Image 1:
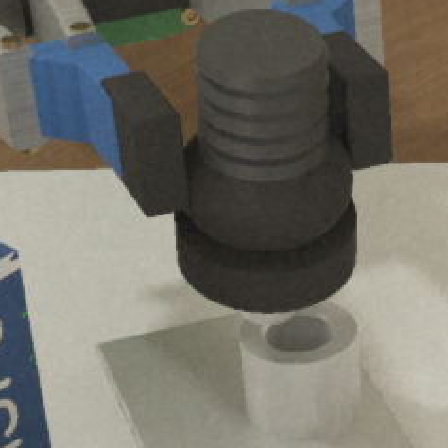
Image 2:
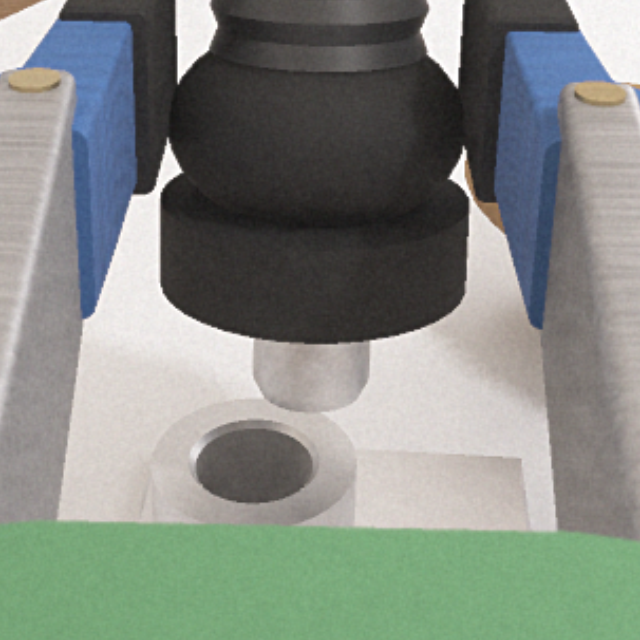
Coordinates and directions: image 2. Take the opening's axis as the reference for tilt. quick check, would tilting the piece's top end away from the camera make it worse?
yes

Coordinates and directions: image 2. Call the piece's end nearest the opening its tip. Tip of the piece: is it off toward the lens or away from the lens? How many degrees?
Toward the lens, 9°

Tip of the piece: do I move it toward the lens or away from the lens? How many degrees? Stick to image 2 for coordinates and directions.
Away from the lens, 9°

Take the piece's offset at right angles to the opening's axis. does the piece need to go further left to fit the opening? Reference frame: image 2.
yes

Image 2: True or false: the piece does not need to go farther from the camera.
True

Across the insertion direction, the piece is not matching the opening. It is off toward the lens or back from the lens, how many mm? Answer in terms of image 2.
Back from the lens, 2 mm.

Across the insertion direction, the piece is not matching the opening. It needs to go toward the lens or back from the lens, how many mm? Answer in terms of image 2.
Toward the lens, 2 mm.
